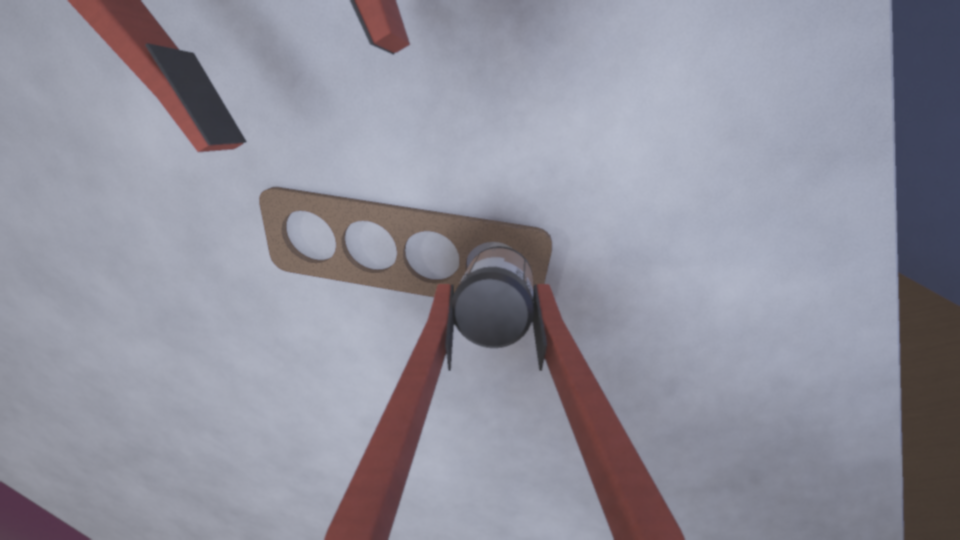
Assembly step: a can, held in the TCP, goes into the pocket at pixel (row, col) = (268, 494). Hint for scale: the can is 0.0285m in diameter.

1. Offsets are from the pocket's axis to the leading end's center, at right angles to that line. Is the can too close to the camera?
Yes.
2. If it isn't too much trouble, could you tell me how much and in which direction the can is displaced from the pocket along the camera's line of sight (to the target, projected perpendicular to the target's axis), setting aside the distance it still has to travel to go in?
16 mm toward the camera
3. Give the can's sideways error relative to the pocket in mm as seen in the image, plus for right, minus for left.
+4 mm
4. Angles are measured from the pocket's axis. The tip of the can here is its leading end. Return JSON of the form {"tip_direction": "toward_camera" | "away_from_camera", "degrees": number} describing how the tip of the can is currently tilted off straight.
{"tip_direction": "away_from_camera", "degrees": 11}
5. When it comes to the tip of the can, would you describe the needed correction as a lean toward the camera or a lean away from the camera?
Toward
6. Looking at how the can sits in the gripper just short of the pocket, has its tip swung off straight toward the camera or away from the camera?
Its tip has swung 11° away from the camera.
